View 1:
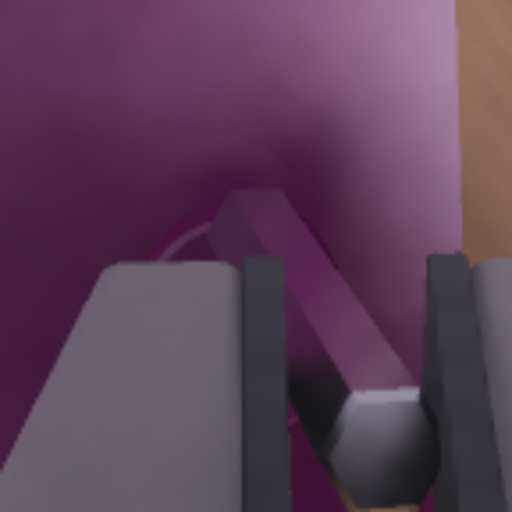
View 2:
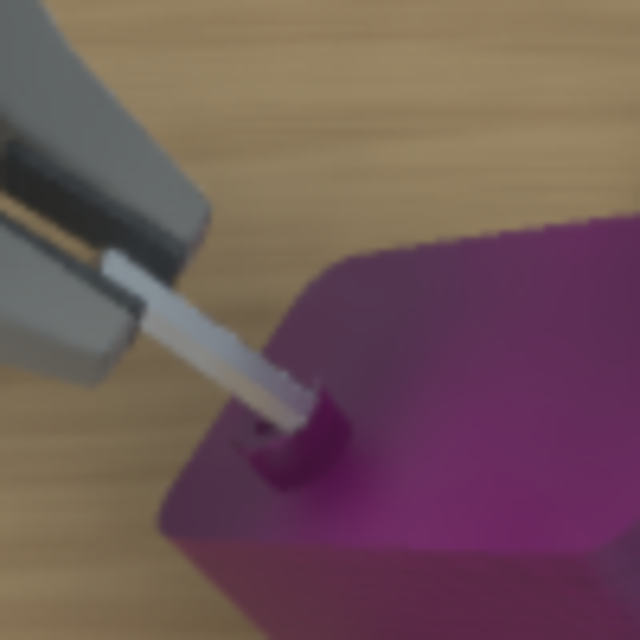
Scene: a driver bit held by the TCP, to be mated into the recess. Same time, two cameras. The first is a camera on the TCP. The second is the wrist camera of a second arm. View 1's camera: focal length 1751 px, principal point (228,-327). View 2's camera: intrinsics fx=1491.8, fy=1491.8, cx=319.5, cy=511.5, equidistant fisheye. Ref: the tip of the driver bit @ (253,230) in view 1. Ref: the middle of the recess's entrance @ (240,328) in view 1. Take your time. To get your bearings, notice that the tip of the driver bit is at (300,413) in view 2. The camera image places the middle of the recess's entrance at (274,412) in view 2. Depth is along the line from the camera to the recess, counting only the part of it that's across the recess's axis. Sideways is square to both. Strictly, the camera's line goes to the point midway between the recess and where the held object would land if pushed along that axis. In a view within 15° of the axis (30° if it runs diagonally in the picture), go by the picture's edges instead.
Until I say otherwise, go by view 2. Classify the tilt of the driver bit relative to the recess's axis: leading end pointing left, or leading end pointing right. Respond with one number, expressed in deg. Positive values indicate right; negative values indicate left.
12
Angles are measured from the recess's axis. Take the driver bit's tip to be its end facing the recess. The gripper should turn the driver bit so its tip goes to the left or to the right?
So the tip goes to the left.
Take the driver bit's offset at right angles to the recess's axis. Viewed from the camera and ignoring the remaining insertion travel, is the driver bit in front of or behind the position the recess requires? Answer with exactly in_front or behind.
in_front
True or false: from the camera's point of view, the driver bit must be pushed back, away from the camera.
True
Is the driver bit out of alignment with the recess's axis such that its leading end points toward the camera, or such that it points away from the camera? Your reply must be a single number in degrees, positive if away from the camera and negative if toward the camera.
1
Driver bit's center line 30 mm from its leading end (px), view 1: (387,454)
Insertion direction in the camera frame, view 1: [0.02, 0.10, 0.99]
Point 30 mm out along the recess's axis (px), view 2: (110,225)
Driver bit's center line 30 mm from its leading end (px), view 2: (93,263)
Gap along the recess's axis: 0.6 mm
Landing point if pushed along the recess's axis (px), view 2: (303,416)
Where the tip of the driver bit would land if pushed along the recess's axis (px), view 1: (253,227)
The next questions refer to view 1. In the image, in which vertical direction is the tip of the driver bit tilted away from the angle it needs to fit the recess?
Up
